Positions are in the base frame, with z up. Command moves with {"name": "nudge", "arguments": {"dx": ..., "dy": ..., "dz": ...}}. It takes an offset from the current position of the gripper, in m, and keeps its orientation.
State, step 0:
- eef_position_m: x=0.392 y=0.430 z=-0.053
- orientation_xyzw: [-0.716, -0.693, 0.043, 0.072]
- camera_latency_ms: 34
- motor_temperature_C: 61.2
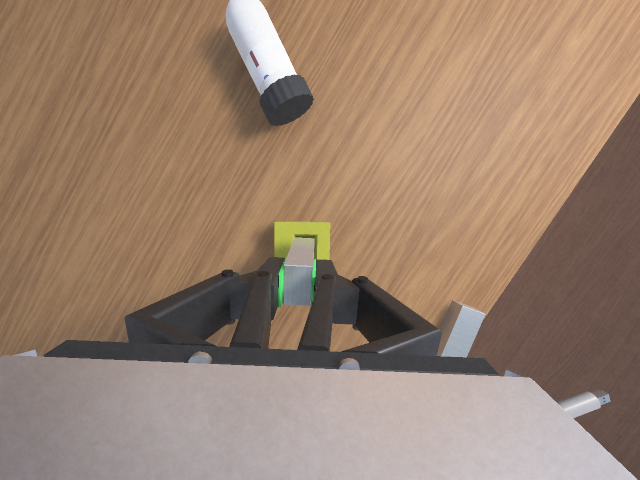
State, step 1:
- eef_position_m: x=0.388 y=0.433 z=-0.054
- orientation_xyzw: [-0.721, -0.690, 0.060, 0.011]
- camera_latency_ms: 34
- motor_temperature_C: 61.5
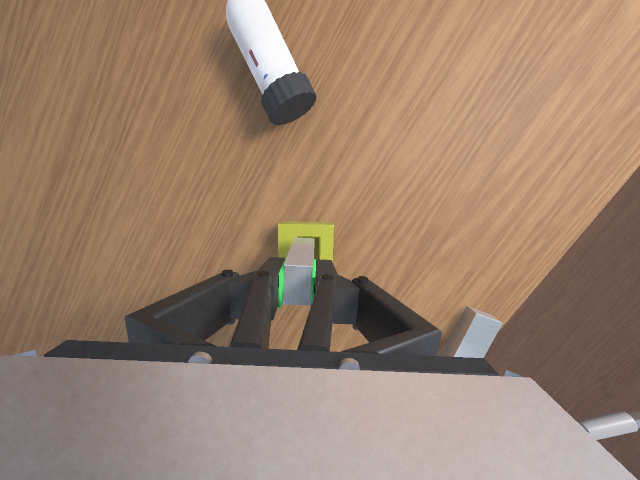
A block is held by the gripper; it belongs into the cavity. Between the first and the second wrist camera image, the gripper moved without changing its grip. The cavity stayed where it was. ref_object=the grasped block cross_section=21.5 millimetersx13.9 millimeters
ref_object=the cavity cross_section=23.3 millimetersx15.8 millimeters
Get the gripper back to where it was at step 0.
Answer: {"name": "nudge", "arguments": {"dx": 0.004, "dy": -0.003, "dz": 0.001}}
